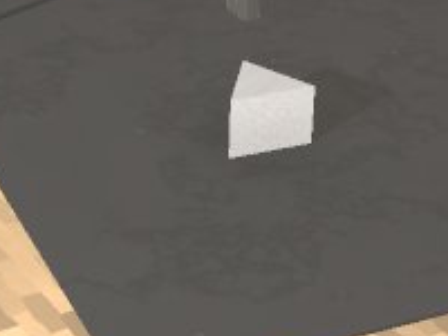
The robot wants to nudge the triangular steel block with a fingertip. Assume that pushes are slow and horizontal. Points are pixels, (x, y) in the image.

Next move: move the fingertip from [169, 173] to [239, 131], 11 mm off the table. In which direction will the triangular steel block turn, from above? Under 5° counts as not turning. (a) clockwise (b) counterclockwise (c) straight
c

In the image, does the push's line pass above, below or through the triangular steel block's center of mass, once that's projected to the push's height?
Through it

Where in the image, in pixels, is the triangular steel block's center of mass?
[261, 110]
